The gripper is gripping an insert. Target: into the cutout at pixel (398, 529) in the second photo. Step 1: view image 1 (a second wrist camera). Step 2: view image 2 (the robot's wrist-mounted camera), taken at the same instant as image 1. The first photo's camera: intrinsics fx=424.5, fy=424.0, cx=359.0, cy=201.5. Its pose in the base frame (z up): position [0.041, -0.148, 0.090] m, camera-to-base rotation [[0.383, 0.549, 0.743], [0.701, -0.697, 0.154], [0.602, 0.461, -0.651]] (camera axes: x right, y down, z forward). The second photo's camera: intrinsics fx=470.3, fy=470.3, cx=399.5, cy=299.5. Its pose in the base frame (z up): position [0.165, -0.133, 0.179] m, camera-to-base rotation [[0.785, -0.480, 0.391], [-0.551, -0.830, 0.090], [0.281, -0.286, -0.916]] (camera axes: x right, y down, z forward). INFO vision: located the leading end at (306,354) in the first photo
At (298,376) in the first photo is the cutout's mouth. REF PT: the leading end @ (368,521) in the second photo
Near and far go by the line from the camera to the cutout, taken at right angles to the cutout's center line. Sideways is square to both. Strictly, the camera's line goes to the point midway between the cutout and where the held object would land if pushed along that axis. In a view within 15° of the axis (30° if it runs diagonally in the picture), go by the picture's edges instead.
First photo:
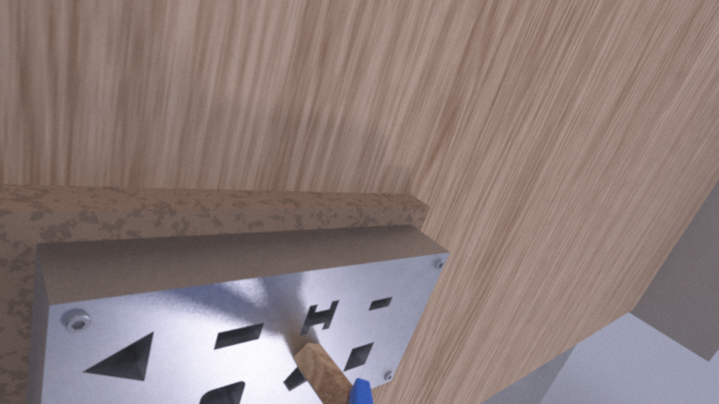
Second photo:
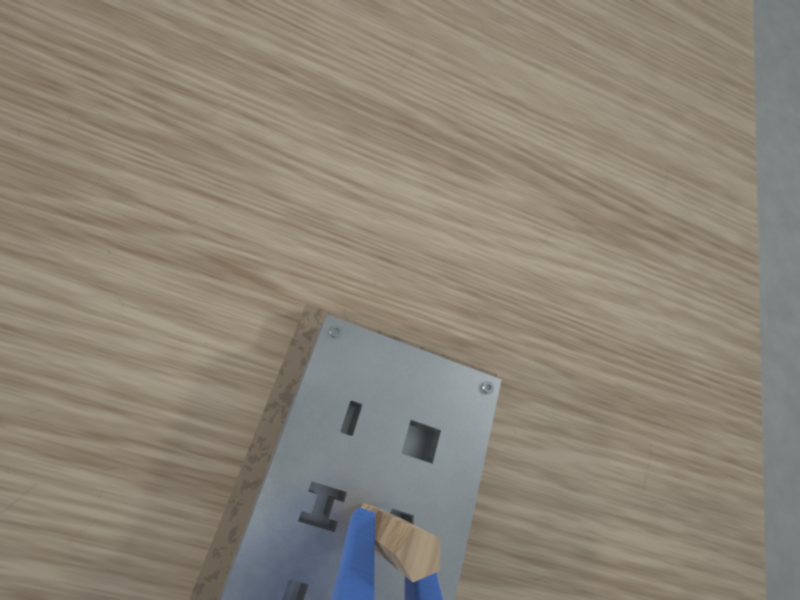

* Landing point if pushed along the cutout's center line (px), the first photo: (306,353)
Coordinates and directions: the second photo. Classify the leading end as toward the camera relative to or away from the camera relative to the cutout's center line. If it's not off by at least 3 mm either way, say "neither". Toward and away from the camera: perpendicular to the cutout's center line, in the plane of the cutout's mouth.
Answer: Toward
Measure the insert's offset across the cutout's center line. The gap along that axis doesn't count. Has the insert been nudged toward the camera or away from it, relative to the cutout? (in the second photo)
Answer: Toward it
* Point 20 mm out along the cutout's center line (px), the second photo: (416,539)
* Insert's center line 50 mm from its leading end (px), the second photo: (413,549)
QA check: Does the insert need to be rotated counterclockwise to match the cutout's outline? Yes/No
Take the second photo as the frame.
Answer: Yes
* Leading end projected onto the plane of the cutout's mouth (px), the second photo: (368,520)
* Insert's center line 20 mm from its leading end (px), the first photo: (336,395)
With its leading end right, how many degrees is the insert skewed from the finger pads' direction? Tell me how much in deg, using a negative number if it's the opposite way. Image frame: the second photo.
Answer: -0.7
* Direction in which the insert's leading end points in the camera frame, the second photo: [-0.29, 0.28, 0.91]
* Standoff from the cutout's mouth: 0 mm
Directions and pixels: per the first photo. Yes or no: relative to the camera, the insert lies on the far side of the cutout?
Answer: No
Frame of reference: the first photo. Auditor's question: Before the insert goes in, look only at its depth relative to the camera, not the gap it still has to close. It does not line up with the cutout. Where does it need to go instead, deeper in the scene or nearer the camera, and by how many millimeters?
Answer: Deeper in the scene, 9 mm
